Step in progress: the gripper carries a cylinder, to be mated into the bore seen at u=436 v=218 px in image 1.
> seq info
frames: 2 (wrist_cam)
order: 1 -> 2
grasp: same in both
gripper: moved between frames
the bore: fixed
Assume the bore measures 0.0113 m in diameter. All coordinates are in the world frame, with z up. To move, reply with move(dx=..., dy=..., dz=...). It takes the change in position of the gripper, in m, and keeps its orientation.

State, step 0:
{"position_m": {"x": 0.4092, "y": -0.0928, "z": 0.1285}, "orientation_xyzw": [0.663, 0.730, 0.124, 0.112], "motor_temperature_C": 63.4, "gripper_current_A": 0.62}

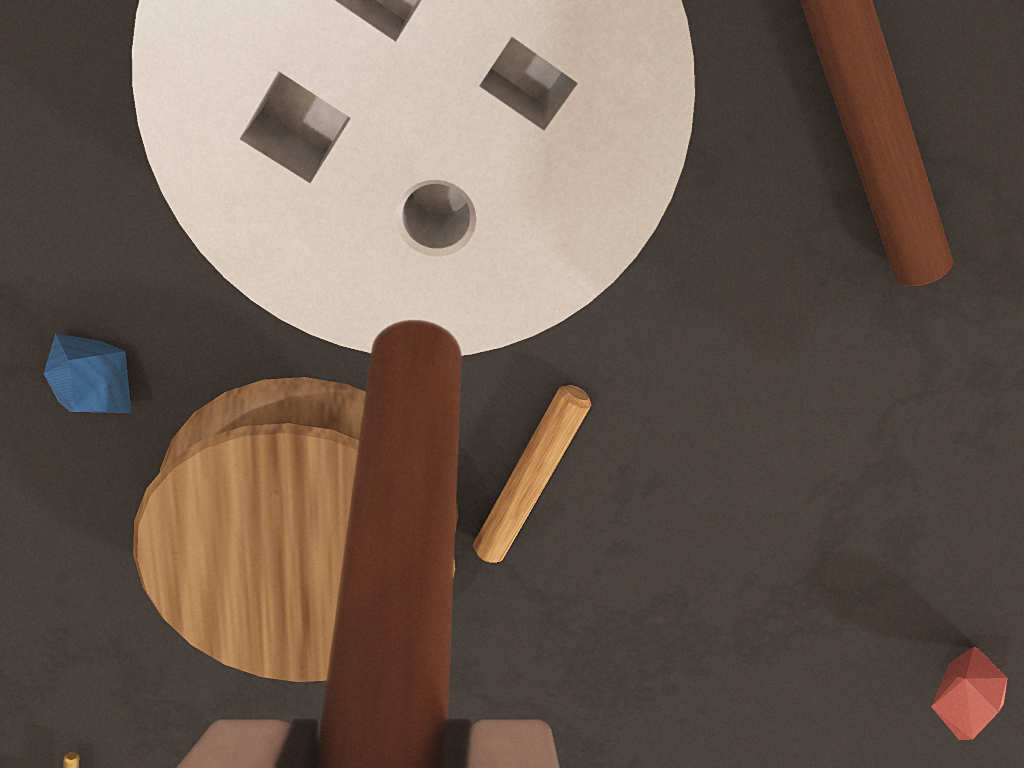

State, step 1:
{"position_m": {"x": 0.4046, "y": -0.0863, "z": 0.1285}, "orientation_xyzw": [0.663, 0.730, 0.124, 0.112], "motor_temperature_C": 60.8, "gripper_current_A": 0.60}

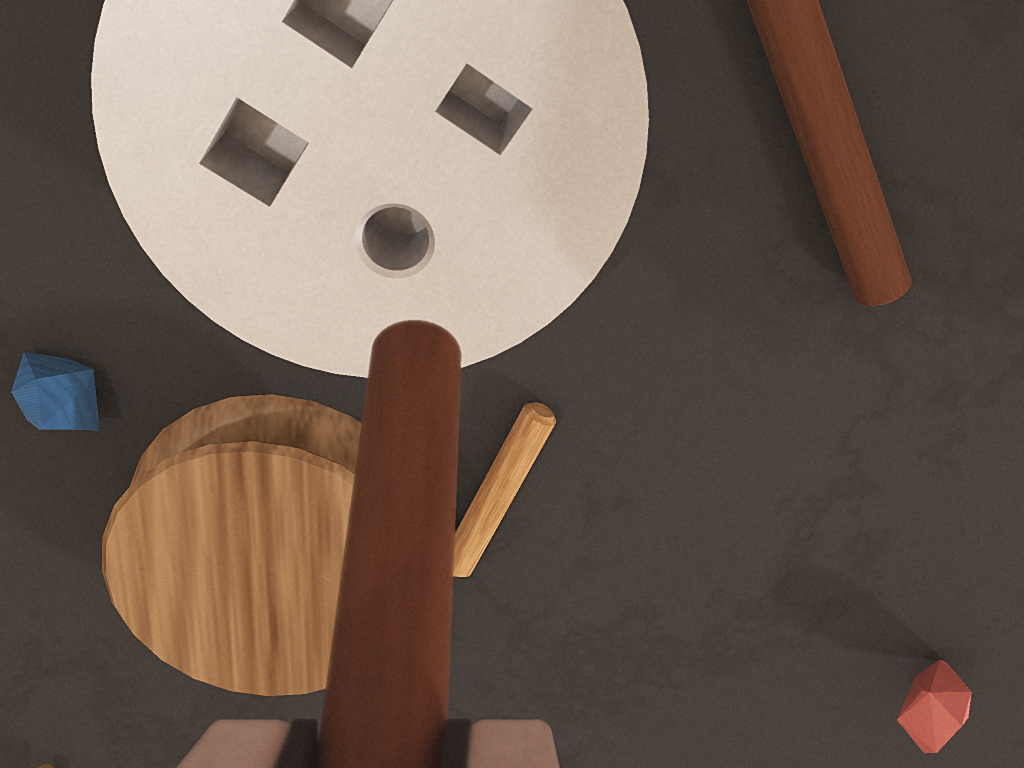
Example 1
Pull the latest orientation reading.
[0.663, 0.730, 0.124, 0.112]
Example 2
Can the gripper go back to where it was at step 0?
move(dx=0.0046, dy=-0.0065, dz=0.0000)
